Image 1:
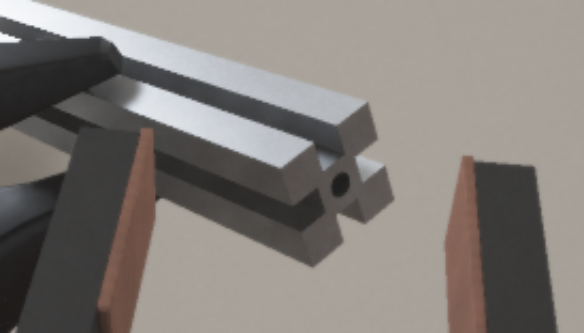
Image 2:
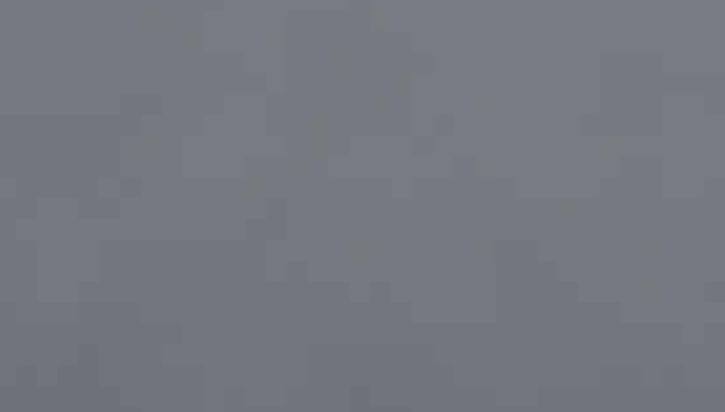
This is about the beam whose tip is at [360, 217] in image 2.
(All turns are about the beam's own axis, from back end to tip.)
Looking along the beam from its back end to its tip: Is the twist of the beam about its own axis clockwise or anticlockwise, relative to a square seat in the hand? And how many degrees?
15° anticlockwise
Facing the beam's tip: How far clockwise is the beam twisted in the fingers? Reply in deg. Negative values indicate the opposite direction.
15
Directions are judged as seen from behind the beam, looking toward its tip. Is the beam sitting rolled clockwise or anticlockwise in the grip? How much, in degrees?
15° anticlockwise
